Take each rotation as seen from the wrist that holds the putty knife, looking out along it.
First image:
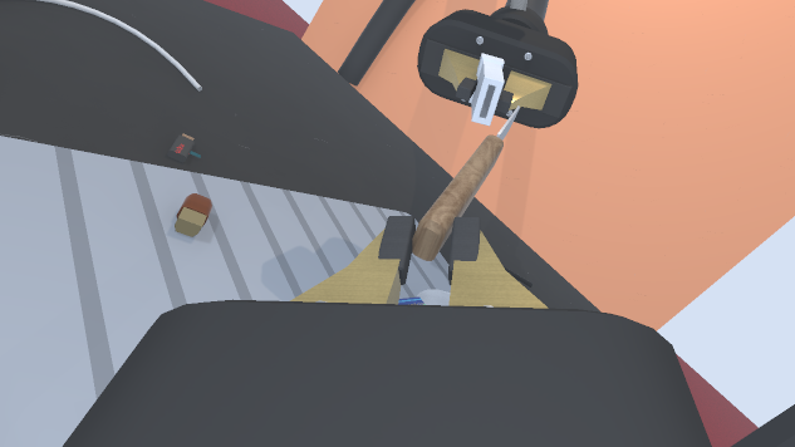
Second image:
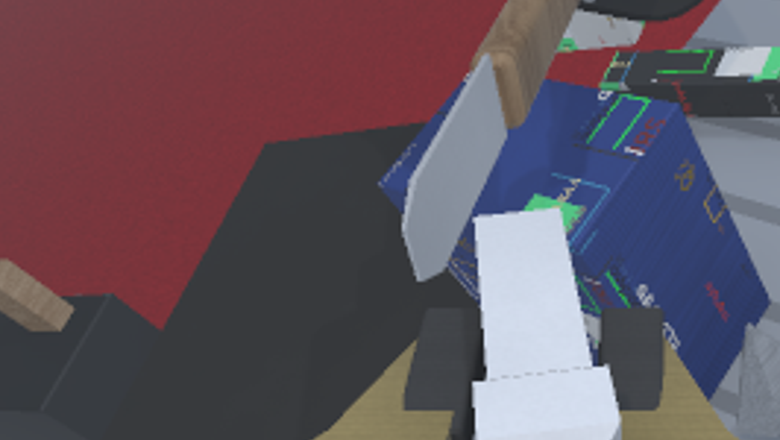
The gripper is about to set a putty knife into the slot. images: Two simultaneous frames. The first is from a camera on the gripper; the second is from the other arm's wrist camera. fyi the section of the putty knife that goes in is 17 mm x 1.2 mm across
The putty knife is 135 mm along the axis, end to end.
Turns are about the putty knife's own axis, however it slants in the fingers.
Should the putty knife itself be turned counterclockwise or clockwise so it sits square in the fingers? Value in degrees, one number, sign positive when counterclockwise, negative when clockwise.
22
